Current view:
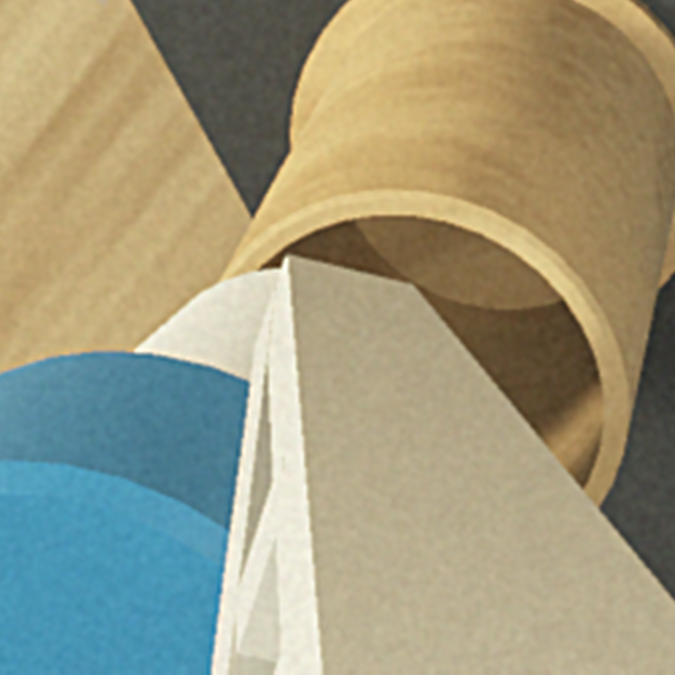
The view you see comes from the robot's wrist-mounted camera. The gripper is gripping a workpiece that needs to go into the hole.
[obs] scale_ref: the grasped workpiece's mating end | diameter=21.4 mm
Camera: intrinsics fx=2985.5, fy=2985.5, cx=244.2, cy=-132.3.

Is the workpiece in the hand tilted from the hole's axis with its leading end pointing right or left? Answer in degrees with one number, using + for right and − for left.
5
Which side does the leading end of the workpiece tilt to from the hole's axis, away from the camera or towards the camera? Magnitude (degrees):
0°
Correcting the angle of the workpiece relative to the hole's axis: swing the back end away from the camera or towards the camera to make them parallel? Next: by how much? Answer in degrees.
0°
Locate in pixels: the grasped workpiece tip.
[305, 431]
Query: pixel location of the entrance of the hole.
[407, 397]
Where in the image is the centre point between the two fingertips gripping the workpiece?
[233, 624]
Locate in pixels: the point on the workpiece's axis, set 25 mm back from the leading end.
[153, 656]
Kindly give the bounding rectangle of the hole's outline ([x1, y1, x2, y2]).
[216, 214, 603, 574]
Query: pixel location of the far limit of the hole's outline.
[342, 556]
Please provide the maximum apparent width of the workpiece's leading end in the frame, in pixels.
348 px
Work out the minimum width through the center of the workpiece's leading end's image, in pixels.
301 px
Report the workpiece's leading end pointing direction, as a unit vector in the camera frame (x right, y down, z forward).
[0.30, -0.24, 0.92]
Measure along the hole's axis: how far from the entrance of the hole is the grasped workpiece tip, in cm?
0.8 cm
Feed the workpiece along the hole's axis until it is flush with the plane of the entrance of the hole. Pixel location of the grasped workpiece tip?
[332, 369]
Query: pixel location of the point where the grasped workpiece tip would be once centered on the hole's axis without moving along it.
[383, 460]
